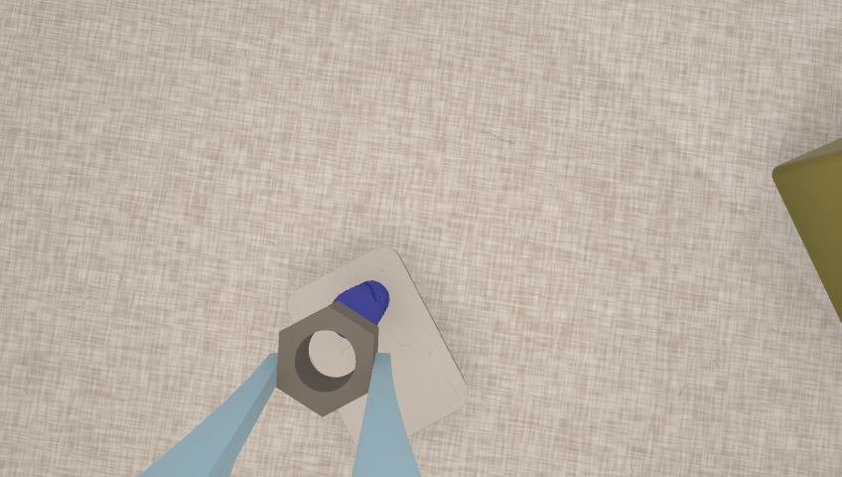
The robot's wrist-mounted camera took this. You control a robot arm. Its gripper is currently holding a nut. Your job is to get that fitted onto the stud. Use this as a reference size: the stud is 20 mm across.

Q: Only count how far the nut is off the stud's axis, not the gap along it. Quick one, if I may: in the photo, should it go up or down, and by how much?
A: Up, 12.8 mm
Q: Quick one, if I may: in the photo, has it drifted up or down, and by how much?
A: Down, 12.8 mm
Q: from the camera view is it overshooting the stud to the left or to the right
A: to the left
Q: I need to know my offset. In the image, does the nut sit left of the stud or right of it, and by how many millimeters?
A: Left of it, 6.5 mm
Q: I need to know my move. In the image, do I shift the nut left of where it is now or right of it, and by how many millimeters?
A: Right of it, 6.5 mm
